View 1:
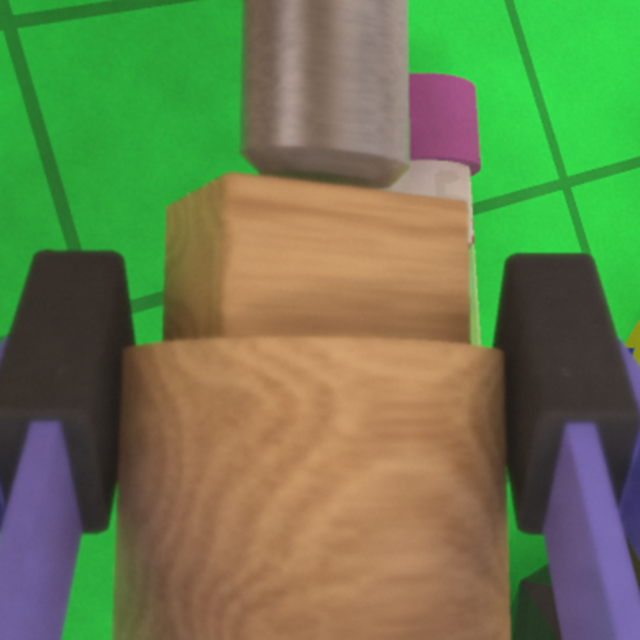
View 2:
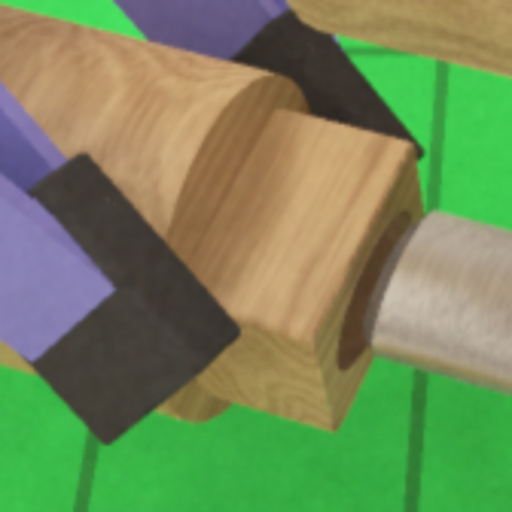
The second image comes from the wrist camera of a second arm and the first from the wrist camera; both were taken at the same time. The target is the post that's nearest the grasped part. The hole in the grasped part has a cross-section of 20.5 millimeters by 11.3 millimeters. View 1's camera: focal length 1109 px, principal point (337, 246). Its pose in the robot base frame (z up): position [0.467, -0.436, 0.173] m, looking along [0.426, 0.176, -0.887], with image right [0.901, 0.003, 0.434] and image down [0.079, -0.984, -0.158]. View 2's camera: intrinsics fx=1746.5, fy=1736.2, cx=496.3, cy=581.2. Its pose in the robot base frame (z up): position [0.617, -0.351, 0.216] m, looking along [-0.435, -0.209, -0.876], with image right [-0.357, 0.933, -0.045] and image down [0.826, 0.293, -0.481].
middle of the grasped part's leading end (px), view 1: (315, 203)
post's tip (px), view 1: (326, 180)
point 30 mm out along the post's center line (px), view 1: (325, 475)
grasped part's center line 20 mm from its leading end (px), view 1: (314, 395)
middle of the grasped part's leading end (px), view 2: (375, 289)
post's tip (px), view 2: (389, 278)
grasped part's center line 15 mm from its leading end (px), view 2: (248, 254)
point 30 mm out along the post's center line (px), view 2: (136, 207)
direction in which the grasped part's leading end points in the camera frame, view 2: [0.93, 0.29, -0.21]
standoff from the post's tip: 2.0 mm
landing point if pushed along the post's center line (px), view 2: (392, 294)
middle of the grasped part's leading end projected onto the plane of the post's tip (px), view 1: (315, 185)

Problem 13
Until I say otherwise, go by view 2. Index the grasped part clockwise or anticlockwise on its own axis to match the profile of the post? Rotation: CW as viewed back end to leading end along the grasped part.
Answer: anticlockwise

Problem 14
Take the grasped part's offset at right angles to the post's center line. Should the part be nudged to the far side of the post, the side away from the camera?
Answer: No

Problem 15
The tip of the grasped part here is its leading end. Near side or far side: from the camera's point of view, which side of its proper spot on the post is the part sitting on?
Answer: Far side

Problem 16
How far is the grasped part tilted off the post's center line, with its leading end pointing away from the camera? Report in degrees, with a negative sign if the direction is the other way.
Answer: 0

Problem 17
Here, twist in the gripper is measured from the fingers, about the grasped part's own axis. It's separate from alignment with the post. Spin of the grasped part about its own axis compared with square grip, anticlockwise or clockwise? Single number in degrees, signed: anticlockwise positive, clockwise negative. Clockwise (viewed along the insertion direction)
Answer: -26

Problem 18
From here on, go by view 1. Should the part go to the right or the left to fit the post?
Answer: It should go to the right.

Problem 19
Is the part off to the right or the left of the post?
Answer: It's off to the left.
